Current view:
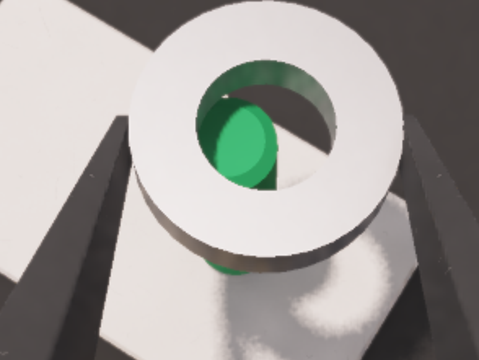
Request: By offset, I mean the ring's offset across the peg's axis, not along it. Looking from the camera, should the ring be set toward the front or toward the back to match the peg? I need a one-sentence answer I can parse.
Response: It should be set toward the back.
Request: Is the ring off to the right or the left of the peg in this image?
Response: The right
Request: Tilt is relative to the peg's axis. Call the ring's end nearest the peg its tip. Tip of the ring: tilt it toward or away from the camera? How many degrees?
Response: Away, 3°
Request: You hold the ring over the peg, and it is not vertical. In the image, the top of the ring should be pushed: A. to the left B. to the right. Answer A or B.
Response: A
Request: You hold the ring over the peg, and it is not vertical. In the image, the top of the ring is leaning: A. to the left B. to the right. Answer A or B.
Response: B
